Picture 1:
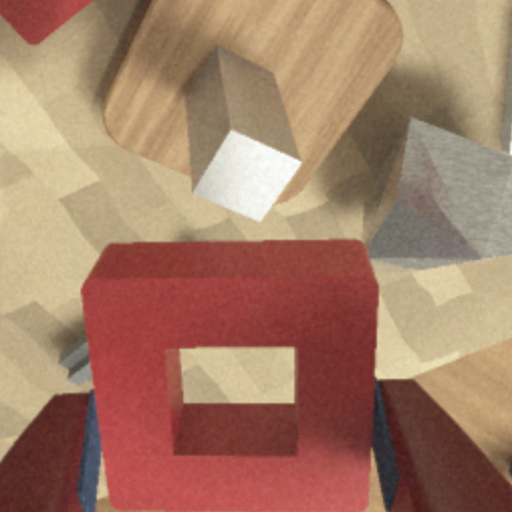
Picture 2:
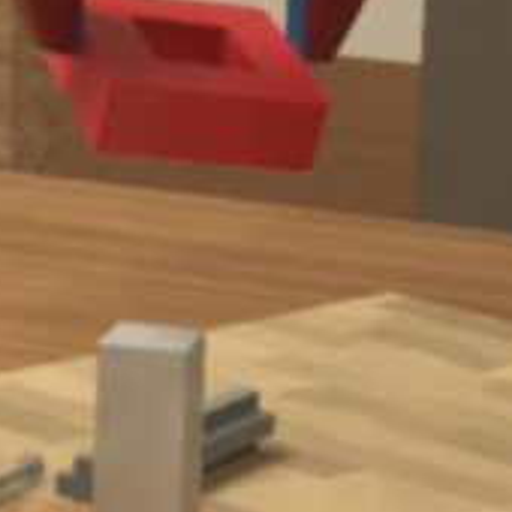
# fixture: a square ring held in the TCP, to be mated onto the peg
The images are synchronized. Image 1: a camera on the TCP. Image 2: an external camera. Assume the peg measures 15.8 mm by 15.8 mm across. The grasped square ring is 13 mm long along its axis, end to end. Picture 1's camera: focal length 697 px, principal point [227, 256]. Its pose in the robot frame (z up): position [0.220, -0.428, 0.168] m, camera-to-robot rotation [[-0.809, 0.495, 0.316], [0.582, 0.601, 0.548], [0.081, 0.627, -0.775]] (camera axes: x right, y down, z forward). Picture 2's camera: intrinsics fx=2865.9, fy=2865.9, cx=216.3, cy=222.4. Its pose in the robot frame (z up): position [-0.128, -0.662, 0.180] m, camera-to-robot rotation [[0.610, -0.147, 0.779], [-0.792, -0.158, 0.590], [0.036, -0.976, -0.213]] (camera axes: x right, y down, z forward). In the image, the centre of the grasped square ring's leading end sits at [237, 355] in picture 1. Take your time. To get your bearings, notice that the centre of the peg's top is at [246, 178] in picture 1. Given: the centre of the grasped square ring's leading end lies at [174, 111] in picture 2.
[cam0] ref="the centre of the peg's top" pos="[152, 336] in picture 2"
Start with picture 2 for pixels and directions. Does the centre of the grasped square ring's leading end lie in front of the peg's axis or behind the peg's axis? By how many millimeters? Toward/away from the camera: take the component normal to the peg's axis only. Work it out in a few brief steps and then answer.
Picture 2: leading end at [174, 111], peg at [152, 336]
Picture 1: leading end at [237, 355], peg at [246, 178]
Let g be the gap along the axis, d the offset away from picture 2's camera, and s the offset to the right in picture 2
s ≈ 2.6 mm
In picture 2 it looks 39.5 mm out along the axis: 0.97 g + 0.25 d = 39.5
In picture 1 it looks 27.5 mm out along the axis: 0.55 g + 0.75 d - 0.37 s = 27.5
Solving: g = 38.2 mm, d = 10.0 mm
So: behind, 10.0 mm

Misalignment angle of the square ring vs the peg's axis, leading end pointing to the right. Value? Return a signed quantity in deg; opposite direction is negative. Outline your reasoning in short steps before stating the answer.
Leading end at [174, 111]
10 mm back along its center line: [188, 60]
If it were straight, that would be at [176, 55]
The difference has a component of 11.9 px to the right
At about 5.74 px/mm, that's 11.9 / 5.74 = 2.1 mm
Its rear end leans asin(2.1 / 10) = 12° that way, so its leading end points to the left
So: -12

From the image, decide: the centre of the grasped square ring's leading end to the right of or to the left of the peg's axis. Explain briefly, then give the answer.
Leading end at [174, 111], peg at [152, 336]
Gap along the axis ≈ 38.2 mm
Pushed straight on, it lands at [167, 322]
Its miss has a component of 14.6 px to the right
Scale that way ≈ 5.67 px/mm
Offset = 14.6 / 5.67 = 2.6 mm
So: right

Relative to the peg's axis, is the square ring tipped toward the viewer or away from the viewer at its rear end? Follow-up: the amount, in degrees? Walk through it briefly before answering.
If it were straight, the square ring would be seen about 80° from end-on
It's seen about 67° from end-on
Its rear end leans 80 - 67 = 13° toward the viewer, so its leading end points away from the viewer
So: toward, 13°

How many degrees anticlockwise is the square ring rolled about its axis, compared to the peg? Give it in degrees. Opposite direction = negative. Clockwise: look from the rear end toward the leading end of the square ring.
+31
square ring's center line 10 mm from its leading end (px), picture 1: [234, 390]
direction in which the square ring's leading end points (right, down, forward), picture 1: [0.06, -0.39, 0.92]
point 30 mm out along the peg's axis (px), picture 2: [158, 168]
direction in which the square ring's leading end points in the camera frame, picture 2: [-0.24, 0.87, 0.42]
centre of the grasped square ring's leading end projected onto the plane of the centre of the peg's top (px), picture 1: [219, 216]

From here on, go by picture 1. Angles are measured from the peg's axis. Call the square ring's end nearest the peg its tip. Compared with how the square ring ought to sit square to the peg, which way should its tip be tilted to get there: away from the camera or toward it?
Toward it

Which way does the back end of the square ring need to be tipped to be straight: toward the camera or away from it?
The back end needs to be tipped away from the camera.

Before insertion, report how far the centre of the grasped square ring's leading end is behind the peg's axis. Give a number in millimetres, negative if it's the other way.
+8.2

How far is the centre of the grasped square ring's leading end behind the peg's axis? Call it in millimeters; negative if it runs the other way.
+8.2
